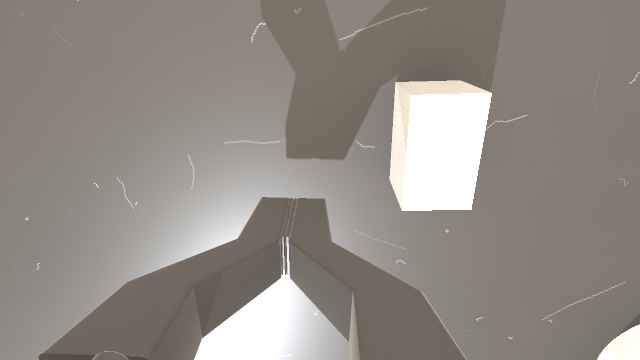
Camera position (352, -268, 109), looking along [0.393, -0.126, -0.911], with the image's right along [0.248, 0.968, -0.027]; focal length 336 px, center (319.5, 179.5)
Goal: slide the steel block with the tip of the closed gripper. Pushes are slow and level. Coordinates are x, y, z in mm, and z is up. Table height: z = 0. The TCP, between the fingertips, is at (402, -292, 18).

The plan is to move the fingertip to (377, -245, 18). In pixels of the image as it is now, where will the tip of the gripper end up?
(433, 102)

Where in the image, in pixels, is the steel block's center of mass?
(431, 143)

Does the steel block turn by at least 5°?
Yes

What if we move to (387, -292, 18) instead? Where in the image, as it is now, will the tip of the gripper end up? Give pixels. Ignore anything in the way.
(277, 176)
